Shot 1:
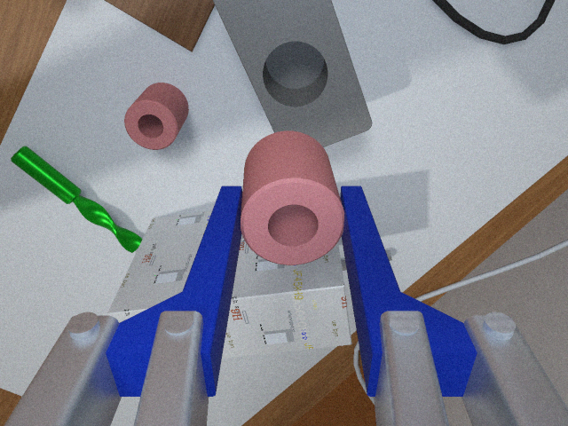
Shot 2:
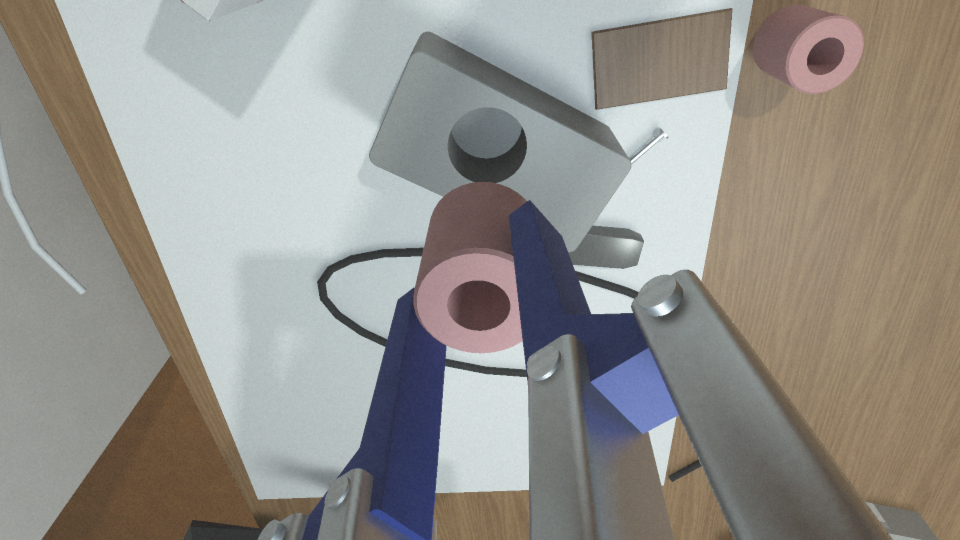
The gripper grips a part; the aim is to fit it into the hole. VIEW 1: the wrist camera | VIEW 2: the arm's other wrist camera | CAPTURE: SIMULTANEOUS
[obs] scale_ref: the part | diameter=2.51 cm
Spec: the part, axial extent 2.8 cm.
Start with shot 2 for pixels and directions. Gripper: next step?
Tilt the part's tail end 2.4 degrees right and 2.1 degrees to the near side, pivoting on its leading end. Move the part 2 mm right and 7 mm to the far side. Then push it straight in.
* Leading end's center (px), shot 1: (287,171)
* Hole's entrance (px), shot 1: (295,75)
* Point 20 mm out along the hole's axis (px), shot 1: (295,89)
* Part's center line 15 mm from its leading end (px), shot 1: (290,197)
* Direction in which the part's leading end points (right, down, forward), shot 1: [-0.06, -0.53, 0.84]
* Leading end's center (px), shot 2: (483,231)
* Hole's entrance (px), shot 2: (487,147)
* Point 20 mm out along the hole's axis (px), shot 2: (488,168)
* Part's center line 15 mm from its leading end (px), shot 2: (481,267)
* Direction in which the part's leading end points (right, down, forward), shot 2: [0.04, -0.56, 0.82]
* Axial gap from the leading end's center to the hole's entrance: 76 mm
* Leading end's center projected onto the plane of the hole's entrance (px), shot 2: (481,128)
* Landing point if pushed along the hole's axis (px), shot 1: (288,90)
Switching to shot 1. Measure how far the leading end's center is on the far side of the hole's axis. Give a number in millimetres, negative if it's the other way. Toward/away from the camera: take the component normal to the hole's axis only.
6
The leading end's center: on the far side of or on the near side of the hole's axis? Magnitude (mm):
6 mm to the far side
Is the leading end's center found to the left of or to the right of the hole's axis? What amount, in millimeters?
3 mm left
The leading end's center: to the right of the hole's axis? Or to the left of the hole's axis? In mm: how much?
3 mm left
